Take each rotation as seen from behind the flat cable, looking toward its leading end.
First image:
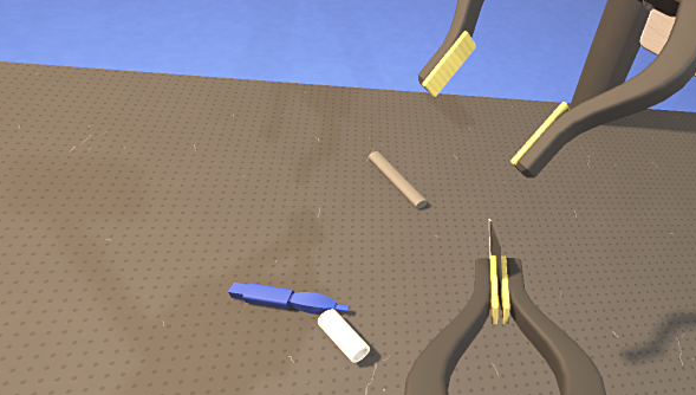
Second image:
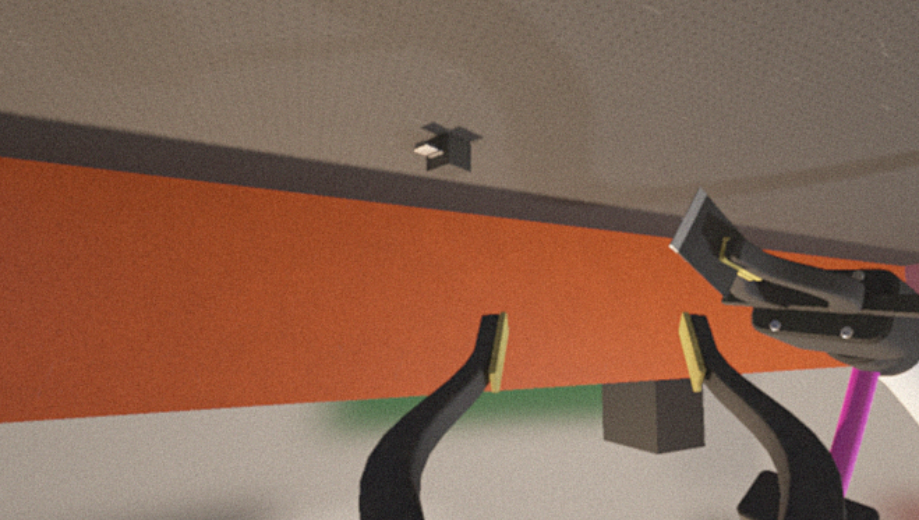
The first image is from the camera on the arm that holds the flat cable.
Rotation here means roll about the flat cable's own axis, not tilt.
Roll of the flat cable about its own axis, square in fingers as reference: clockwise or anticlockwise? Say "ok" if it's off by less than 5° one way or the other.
ok
